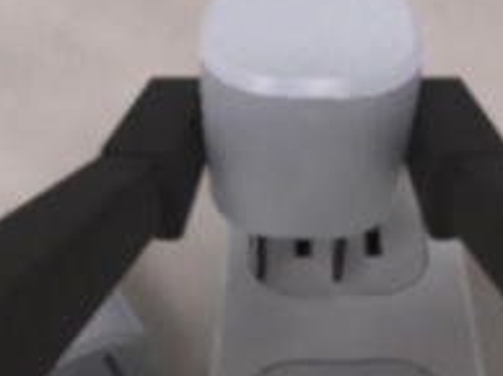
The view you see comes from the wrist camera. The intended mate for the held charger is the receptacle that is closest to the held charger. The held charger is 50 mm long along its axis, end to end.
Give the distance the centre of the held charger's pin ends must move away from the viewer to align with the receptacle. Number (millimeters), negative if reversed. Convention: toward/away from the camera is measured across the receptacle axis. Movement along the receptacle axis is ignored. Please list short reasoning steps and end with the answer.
Bottom at [299, 244], receptacle at [337, 218]
Gap along the axis ≈ 3.4 mm
Pushed straight in, it lands at [299, 255]
Its miss has a component of 37.6 px toward the viewer
Scale that way ≈ 4.3 px/mm
Offset = 37.6 / 4.3 = 8.7 mm
Answer: 8.7

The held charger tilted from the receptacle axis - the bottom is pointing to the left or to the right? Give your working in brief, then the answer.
Bottom at [299, 244]
30 mm back along its center line: [306, 128]
If it were straight, that would be at [298, 128]
The difference has a component of 7.7 px to the right
At about 6.79 px/mm, that's 7.7 / 6.79 = 1.1 mm
Its top leans asin(1.1 / 30) = 2° that way, so its bottom points to the left
Answer: Left

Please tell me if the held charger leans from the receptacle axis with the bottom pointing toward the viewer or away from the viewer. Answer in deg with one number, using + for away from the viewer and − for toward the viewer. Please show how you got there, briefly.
If it were straight, the held charger would be seen about 35° from end-on
It's seen about 35° from end-on
Its top leans 35 - 35 = 0°
Answer: 0

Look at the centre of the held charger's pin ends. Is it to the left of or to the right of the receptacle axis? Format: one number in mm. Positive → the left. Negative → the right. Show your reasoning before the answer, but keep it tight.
Bottom at [299, 244], receptacle at [337, 218]
Gap along the axis ≈ 3.4 mm
Pushed straight in, it lands at [299, 255]
Its miss has a component of 36.6 px to the left
Scale that way ≈ 5.44 px/mm
Offset = 36.6 / 5.44 = 6.7 mm
Answer: 6.7
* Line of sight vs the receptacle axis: 37°
